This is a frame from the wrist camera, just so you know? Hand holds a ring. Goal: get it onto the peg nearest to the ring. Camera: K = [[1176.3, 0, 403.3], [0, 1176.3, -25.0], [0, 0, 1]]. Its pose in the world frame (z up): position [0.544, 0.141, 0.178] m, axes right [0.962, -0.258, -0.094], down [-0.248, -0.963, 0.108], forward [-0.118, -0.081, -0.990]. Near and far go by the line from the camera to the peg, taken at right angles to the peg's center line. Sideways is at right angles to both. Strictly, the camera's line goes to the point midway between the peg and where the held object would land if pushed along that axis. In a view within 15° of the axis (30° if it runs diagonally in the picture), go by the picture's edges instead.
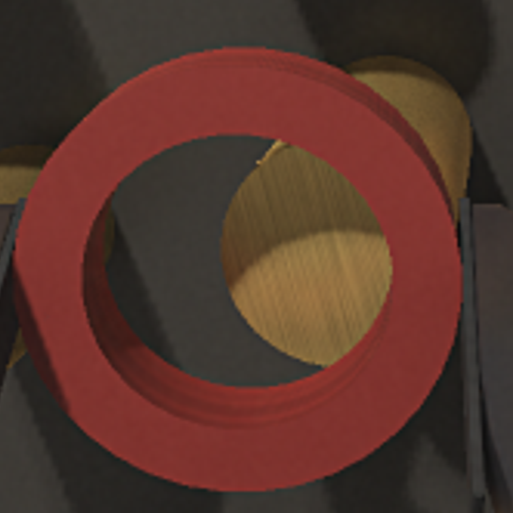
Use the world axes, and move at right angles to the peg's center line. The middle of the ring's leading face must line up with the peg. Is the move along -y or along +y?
-y
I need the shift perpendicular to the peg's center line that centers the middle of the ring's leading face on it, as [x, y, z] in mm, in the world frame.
[6.3, -5.3, 0.0]
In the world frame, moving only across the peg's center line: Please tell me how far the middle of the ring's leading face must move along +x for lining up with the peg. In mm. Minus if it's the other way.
6
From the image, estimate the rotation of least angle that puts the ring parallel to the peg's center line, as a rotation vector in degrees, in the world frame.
[-4, -5, 0]
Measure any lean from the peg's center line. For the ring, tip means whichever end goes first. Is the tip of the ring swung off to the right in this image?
No.
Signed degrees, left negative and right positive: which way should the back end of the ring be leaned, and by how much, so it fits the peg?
-6°
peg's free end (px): (336, 254)
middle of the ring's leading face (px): (248, 252)
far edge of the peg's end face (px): (283, 351)
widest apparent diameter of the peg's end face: 236 px
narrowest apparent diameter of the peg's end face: 224 px
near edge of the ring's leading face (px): (345, 71)
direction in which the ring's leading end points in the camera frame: [0.00, -0.15, 0.99]
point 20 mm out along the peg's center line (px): (304, 327)
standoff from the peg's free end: 10 mm
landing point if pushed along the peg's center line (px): (268, 221)
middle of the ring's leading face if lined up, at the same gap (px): (321, 287)
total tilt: 6°
